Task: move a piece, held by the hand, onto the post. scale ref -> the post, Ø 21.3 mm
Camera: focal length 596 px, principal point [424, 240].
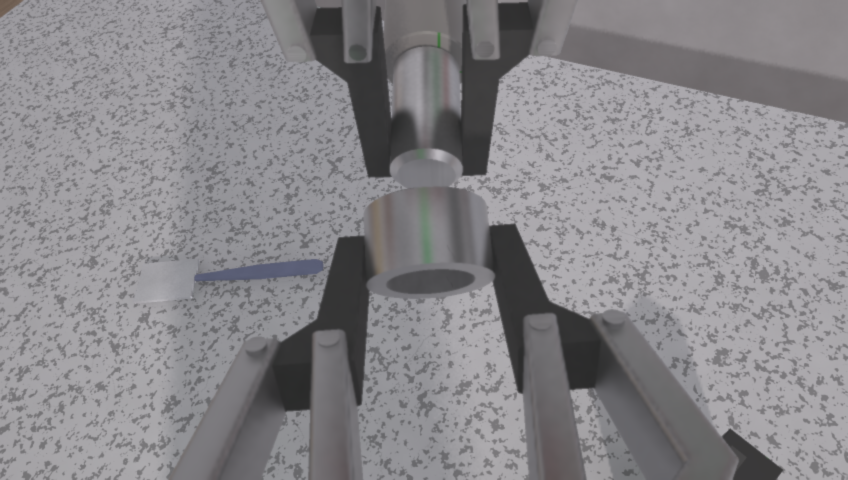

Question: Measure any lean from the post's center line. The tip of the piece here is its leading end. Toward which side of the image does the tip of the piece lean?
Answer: Left
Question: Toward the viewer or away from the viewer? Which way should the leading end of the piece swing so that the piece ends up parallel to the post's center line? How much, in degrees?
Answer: 8 degrees away
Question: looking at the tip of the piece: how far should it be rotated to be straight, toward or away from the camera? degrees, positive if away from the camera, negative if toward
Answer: +8°
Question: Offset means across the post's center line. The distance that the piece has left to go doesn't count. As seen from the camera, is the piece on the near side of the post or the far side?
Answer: near
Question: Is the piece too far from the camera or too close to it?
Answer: Too close to the camera, by 5 mm.
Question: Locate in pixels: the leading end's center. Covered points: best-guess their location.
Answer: [425, 211]
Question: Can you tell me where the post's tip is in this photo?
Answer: [426, 176]
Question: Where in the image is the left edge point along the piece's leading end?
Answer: [363, 216]
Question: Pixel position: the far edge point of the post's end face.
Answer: [426, 192]
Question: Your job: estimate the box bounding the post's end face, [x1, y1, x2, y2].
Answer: [396, 158, 455, 192]
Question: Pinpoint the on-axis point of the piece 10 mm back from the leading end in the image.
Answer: [427, 246]
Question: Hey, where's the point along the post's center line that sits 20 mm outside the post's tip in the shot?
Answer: [426, 236]
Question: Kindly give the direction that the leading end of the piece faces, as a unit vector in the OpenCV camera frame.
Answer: [-0.07, -0.94, 0.34]
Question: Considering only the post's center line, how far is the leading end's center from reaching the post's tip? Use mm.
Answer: 15 mm
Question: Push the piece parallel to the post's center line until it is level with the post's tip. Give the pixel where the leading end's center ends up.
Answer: [425, 166]
